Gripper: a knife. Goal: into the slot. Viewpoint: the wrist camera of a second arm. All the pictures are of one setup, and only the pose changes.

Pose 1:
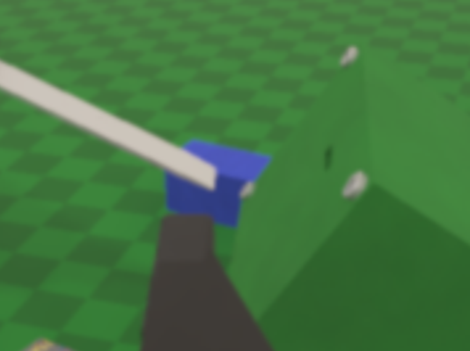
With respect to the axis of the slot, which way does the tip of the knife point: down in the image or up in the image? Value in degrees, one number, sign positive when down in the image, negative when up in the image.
-6
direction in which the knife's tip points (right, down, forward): [0.86, 0.40, 0.30]

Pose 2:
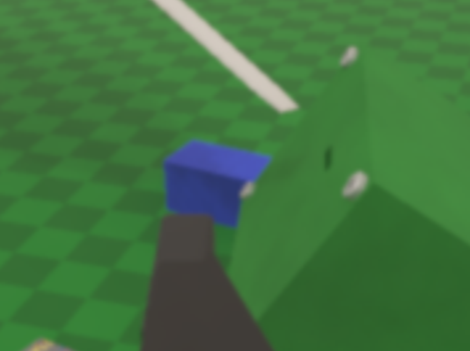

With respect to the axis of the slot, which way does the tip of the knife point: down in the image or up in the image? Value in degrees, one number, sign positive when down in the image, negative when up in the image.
+9
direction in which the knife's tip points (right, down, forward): [0.71, 0.67, -0.19]

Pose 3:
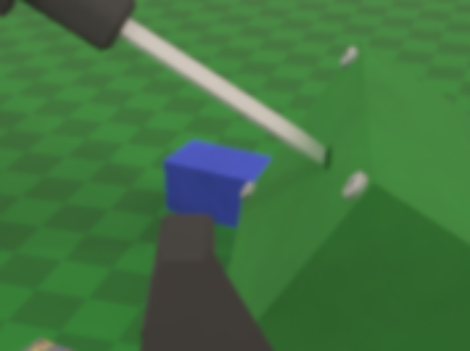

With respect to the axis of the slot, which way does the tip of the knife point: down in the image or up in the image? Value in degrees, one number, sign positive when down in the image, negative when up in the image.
0
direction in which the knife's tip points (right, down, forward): [0.83, 0.50, 0.24]

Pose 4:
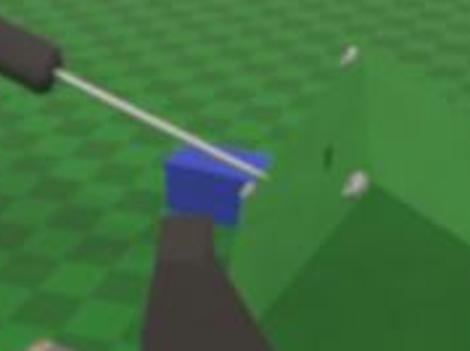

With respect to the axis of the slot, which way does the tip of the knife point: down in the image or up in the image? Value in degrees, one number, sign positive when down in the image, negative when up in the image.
-6
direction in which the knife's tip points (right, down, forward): [0.89, 0.43, 0.18]

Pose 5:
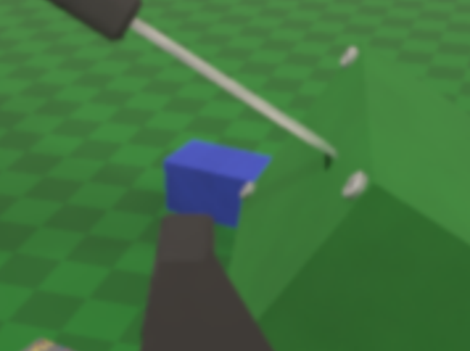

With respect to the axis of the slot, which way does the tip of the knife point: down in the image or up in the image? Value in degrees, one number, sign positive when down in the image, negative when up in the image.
0
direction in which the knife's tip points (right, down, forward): [0.83, 0.50, 0.24]

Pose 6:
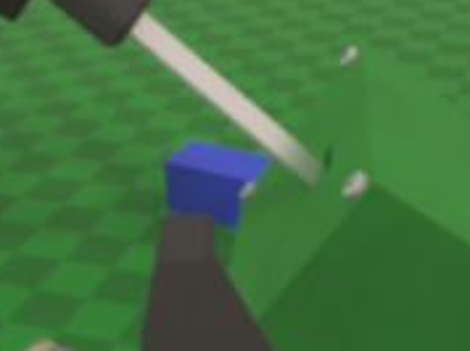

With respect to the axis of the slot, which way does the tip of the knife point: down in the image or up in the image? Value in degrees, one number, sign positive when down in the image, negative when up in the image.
+7
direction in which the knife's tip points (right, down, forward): [0.75, 0.59, 0.30]

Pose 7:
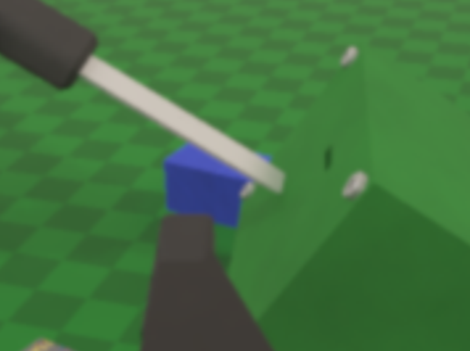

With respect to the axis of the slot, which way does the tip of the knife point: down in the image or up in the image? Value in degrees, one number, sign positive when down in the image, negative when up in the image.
-1
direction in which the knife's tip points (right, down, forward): [0.85, 0.49, 0.21]

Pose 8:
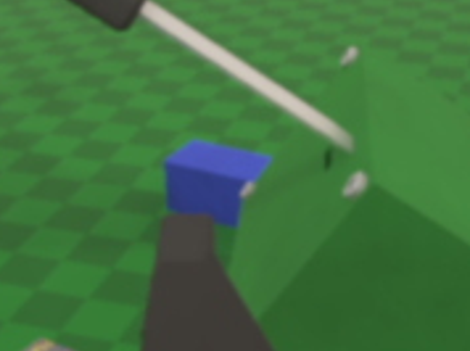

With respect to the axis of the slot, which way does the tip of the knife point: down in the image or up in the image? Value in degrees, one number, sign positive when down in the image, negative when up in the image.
0
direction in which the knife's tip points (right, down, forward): [0.83, 0.50, 0.24]
